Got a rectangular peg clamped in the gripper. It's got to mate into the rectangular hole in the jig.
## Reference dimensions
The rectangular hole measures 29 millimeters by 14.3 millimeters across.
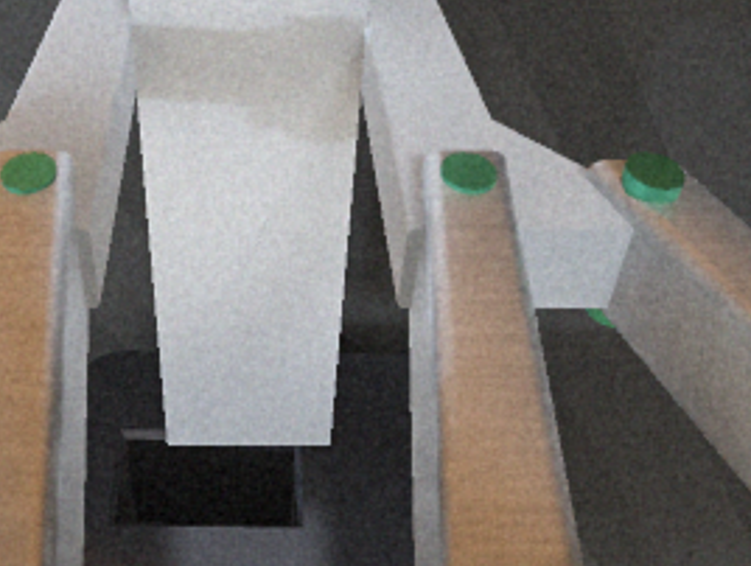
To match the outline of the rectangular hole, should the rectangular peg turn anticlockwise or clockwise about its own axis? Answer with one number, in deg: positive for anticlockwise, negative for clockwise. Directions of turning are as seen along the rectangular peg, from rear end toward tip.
-1
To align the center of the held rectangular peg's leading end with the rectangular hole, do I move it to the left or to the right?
Left
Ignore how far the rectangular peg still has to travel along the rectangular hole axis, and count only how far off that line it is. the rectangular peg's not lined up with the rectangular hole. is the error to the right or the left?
to the right
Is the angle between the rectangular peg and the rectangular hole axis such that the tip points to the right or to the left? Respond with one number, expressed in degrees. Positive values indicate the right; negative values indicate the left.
0
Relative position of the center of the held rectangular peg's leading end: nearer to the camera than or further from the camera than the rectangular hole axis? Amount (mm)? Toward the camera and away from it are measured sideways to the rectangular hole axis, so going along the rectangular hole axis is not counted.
Further, 3.9 mm
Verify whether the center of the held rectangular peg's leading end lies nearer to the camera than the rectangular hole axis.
No
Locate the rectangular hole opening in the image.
(207, 476)
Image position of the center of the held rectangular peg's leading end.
(248, 419)
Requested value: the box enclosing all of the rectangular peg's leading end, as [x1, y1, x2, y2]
[176, 396, 321, 443]
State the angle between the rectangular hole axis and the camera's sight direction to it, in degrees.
30°
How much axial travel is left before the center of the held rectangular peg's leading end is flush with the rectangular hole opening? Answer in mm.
9.6 mm
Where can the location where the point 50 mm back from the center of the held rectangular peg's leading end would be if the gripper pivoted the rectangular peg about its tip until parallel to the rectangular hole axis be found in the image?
(248, 194)
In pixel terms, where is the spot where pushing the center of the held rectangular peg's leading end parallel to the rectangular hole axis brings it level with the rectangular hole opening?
(248, 452)
